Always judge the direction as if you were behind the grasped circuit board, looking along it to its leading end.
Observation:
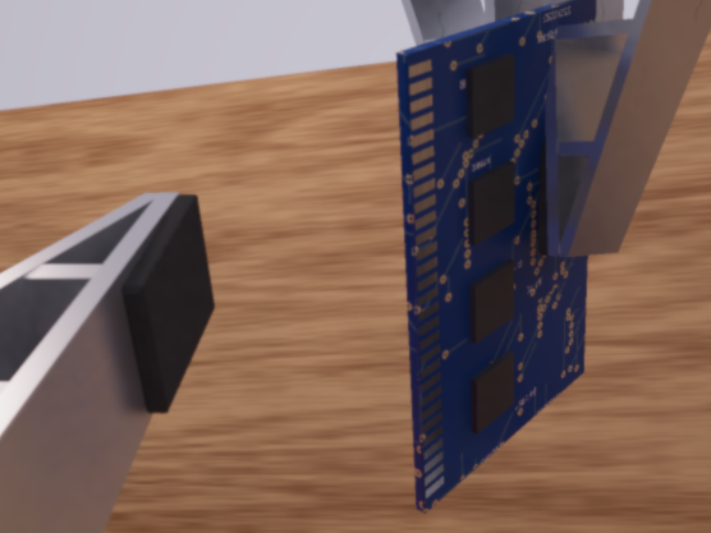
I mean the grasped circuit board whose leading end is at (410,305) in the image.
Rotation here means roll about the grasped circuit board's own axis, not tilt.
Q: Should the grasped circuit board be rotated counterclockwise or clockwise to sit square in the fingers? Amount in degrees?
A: Clockwise, 13°
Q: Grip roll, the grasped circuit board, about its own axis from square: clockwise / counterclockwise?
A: Counterclockwise
